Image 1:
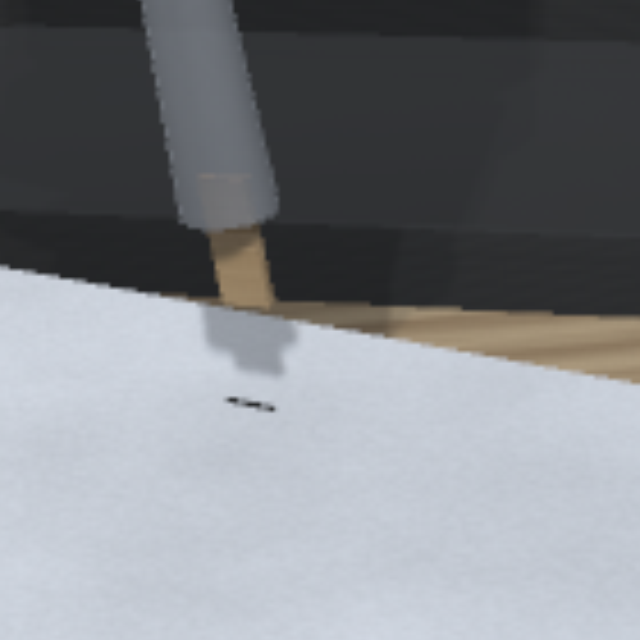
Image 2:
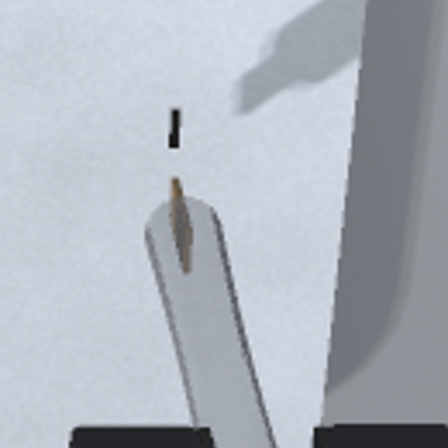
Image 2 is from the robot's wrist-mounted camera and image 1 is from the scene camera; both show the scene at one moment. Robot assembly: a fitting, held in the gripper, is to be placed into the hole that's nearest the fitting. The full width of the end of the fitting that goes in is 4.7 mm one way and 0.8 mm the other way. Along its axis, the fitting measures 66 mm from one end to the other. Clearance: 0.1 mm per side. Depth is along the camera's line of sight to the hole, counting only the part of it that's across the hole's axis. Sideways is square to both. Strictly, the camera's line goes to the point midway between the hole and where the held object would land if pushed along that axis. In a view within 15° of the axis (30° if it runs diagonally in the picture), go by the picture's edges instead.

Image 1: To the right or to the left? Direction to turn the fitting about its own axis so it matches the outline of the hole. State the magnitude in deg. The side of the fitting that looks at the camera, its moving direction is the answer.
1° left

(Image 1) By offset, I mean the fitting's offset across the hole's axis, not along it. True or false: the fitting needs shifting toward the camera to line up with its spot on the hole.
False

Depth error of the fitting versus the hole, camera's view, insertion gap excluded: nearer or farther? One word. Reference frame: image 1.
nearer

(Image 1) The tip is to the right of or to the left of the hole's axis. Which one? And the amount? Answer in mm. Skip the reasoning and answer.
0.4 mm right

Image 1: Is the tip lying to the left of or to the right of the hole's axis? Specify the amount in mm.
0.4 mm right

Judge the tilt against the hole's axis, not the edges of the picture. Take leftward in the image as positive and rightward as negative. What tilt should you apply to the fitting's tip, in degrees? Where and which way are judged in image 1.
7°

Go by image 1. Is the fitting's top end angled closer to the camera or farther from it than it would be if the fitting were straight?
It's angled closer to the camera.

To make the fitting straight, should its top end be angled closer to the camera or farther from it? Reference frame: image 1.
It should be angled farther from the camera.
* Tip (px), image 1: [249, 304]
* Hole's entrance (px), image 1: [251, 404]
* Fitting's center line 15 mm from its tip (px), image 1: [212, 130]
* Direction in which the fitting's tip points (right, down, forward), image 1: [0.16, 0.85, 0.50]
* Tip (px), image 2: [174, 197]
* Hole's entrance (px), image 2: [175, 128]
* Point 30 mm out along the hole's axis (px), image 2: [246, 297]
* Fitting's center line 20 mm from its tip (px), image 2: [199, 300]
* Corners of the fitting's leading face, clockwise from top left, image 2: [170, 176], [178, 176], [177, 217], [169, 217]
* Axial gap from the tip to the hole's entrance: 10.0 mm
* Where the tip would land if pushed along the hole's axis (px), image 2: [153, 145]
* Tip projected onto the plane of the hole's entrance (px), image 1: [256, 416]
